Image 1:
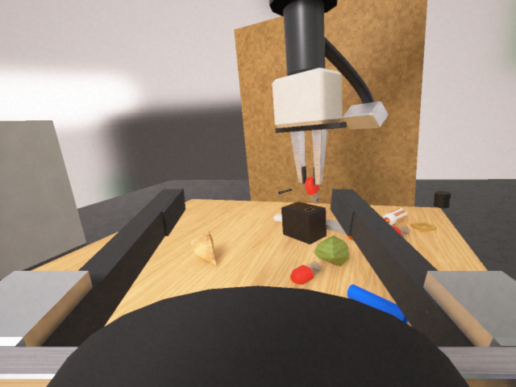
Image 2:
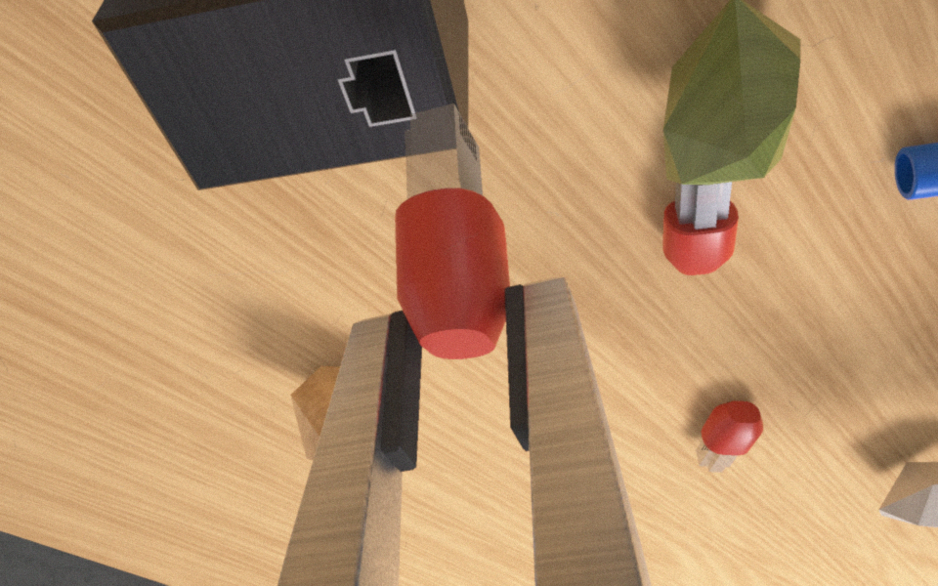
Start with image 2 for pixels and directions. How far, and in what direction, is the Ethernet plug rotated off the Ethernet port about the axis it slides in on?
7 degrees counterclockwise
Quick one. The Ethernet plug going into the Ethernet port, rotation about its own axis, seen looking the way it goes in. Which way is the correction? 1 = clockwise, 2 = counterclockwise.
1
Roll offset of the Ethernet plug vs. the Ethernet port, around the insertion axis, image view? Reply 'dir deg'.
ccw 7
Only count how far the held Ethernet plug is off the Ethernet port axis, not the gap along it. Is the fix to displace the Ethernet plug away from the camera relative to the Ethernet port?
Yes
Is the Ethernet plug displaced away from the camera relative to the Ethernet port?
No
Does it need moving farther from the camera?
Yes.
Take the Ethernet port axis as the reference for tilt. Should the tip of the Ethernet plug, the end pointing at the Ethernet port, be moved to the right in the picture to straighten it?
Yes
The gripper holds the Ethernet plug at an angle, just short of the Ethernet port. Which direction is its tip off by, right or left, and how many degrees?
Left, 5 degrees
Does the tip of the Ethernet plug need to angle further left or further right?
Further right
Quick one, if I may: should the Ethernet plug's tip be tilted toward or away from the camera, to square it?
Away
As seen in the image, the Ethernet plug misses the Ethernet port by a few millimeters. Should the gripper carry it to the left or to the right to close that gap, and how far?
To the left, 10.3 mm
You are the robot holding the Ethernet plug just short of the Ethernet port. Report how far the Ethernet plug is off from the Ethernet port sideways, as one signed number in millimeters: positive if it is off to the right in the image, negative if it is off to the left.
+10.3 mm
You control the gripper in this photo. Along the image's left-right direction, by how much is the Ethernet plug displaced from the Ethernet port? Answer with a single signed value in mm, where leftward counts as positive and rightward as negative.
-10.3 mm
